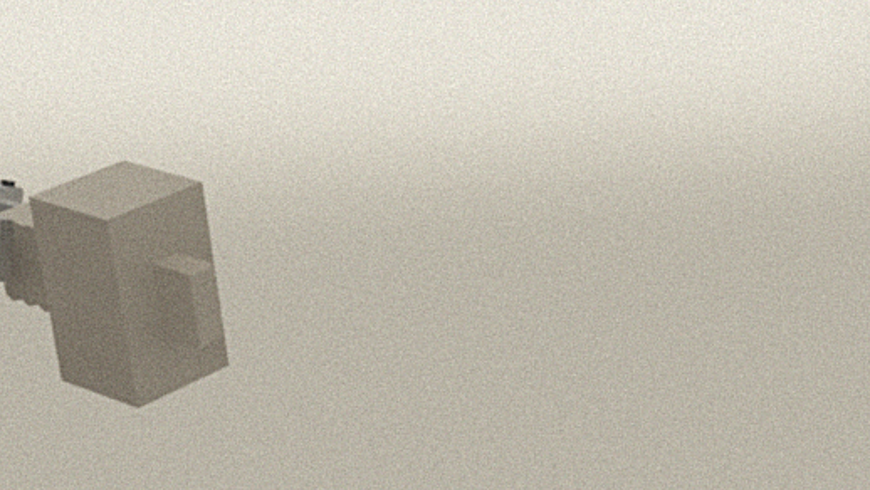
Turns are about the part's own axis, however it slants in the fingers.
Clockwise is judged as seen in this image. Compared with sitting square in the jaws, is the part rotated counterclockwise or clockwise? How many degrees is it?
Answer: 20° counterclockwise

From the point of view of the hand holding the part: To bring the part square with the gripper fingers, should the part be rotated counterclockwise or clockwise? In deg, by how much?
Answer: 20° counterclockwise

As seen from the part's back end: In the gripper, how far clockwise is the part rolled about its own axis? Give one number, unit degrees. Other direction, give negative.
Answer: +20
